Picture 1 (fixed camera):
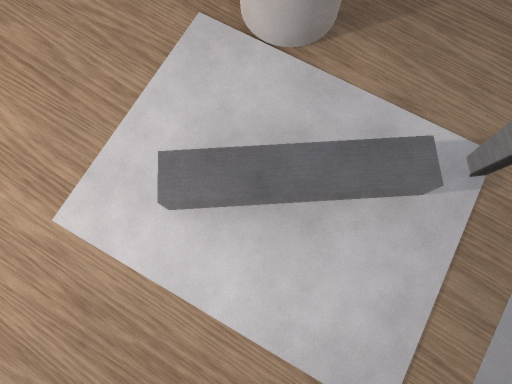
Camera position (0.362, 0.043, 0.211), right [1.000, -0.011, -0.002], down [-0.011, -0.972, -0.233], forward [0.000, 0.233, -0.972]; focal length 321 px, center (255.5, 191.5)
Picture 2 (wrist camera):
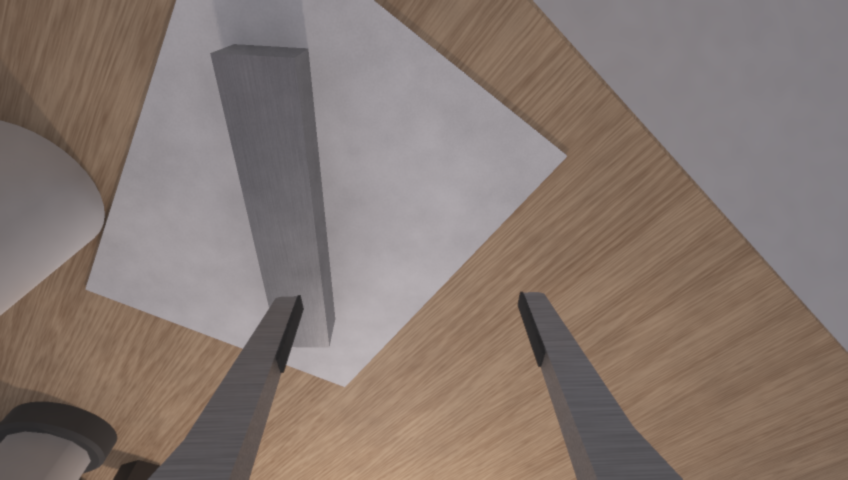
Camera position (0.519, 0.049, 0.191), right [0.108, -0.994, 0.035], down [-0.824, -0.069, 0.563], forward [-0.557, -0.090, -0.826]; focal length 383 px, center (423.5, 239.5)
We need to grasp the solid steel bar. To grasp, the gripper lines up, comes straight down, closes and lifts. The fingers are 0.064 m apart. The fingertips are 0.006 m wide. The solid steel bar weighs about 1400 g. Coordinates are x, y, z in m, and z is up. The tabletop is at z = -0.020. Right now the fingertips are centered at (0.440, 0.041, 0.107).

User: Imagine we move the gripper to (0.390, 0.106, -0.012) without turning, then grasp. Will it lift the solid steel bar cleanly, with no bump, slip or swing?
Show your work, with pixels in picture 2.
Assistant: Open fingertips: (244, 220) and (350, 219)
Their height above the table: 0.008 m
Way in: clear.
The fingers overlap it by 0.020 m from their tips.
Width at the pads: 0.035 m
Once gripped, the pads press on it head-on.
Weight: about 1400 g
Center of mass: (290, 223), 0.001 m horizontally from the middle of where it's gripped
The pads can hold that.
Answer: Yes
